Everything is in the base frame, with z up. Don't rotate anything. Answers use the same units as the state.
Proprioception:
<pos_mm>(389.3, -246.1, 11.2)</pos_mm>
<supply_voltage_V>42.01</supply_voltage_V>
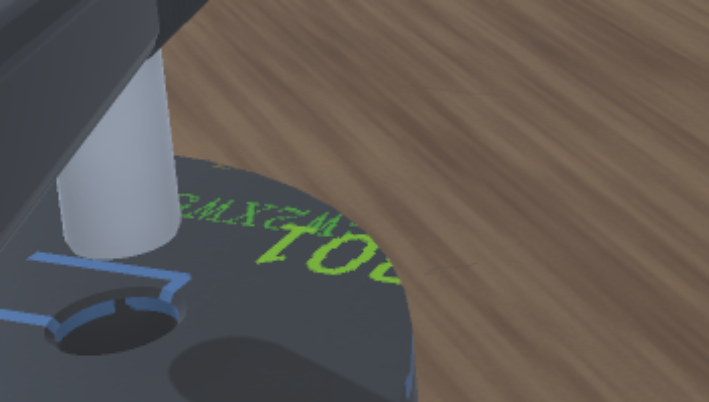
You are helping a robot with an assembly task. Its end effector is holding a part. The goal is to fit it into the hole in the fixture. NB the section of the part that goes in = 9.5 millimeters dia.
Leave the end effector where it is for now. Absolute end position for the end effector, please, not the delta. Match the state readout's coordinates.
(389.3, -246.1, 11.2)

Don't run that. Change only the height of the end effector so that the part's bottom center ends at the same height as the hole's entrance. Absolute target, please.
(389.3, -246.1, 3.5)
